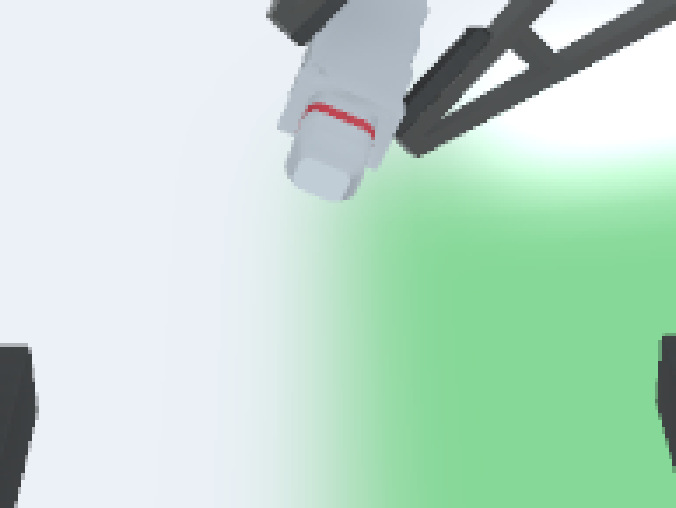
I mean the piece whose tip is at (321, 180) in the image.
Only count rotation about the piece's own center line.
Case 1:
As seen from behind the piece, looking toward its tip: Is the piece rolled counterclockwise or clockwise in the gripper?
clockwise
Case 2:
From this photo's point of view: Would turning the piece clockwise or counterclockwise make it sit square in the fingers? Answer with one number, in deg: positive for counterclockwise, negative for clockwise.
-21
